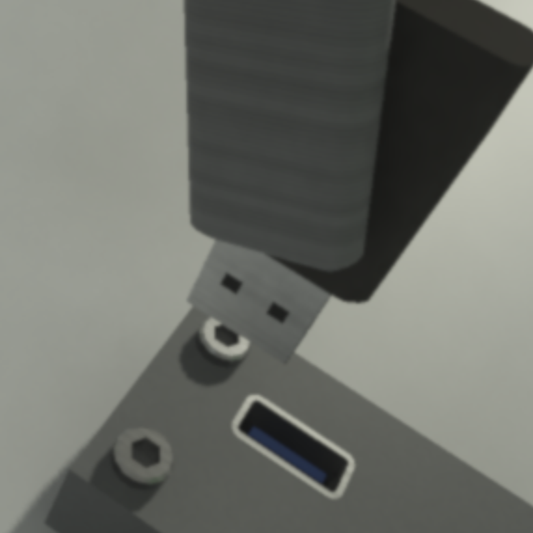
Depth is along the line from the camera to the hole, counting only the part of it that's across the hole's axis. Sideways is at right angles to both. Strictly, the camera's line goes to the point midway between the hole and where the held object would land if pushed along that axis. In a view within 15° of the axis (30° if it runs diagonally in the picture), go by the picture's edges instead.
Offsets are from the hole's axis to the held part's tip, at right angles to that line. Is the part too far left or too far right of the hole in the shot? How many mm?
Left, 12 mm
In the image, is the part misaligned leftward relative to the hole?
Yes
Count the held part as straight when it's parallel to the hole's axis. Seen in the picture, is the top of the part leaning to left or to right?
left
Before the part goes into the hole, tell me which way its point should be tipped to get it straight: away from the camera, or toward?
Away
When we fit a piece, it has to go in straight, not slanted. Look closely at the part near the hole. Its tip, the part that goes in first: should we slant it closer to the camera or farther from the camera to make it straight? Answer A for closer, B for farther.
B
